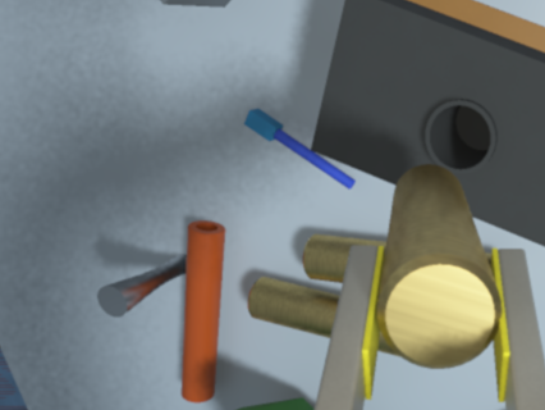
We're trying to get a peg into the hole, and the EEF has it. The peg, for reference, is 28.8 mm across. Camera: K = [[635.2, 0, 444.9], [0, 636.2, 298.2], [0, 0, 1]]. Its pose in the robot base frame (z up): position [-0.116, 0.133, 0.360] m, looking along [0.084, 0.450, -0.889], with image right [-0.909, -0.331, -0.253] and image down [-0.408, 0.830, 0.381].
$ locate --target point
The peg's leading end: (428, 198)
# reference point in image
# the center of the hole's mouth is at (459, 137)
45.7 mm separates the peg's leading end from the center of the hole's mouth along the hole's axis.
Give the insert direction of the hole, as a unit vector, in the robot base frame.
[0.00, 0.00, -1.00]
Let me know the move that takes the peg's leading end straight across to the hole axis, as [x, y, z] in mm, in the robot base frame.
[4.0, -17.0, 0.0]
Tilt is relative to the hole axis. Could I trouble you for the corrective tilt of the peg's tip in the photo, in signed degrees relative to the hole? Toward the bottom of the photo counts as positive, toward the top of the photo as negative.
-2°
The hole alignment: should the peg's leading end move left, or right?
right
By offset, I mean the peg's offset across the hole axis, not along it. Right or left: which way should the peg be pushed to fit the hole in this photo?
It should be pushed to the right.
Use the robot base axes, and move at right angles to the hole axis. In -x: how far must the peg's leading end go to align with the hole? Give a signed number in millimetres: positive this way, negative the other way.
-4.0
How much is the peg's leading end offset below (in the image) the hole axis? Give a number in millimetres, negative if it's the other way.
17.4
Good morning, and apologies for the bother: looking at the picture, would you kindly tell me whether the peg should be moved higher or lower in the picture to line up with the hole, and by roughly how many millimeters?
Higher, by 17.4 mm
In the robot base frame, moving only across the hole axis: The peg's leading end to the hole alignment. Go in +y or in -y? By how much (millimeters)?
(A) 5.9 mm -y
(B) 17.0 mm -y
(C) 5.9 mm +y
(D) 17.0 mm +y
B
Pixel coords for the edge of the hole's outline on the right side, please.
(490, 139)
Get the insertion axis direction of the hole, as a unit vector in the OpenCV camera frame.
[0.25, -0.38, 0.89]
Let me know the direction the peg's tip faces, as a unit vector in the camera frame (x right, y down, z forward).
[-0.05, -0.36, 0.93]
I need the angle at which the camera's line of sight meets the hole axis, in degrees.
16 degrees
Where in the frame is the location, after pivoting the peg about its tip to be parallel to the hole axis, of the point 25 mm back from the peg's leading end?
(410, 215)
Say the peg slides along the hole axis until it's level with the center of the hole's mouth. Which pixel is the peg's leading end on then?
(455, 175)
